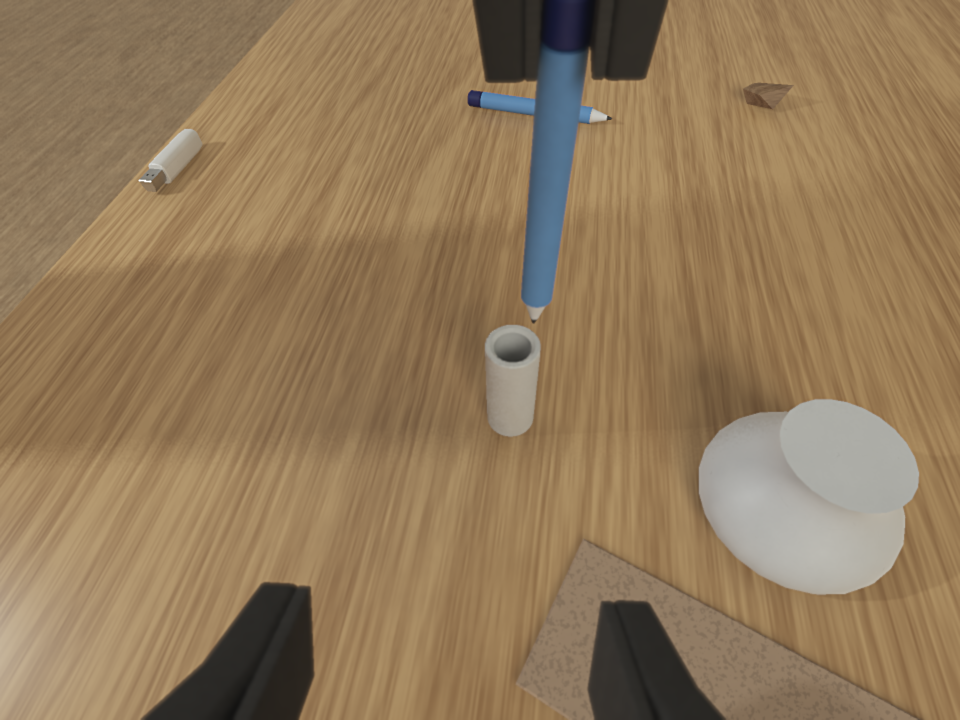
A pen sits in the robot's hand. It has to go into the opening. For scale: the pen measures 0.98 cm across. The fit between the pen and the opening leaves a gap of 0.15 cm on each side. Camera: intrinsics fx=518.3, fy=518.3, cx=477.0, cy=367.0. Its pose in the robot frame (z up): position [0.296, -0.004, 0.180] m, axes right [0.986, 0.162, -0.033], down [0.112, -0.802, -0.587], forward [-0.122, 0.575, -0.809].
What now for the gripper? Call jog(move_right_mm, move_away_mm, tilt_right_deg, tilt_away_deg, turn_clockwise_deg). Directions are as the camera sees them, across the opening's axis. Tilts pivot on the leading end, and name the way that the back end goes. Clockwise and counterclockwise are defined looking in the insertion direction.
jog(-6.4, -7.5, -1, 2, 0)
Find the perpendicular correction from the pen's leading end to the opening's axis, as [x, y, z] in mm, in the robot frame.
[-5.9, -7.9, 0.0]
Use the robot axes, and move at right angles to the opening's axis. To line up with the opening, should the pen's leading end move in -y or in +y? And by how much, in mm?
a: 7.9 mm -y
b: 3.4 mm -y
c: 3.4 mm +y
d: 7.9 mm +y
a
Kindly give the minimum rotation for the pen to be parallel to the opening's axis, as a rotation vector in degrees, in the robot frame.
[-2, -1, 0]
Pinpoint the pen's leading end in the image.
[533, 322]
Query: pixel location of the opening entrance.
[512, 345]
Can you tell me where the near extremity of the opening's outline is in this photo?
[511, 360]
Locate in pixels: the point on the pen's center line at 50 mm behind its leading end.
[547, 197]
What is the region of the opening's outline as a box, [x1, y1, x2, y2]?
[493, 330, 532, 360]
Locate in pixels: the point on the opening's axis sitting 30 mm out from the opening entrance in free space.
[515, 279]
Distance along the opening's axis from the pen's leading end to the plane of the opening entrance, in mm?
3.2 mm
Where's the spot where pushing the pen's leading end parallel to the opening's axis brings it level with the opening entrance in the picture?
[533, 328]
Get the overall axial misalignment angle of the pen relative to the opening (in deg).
2°
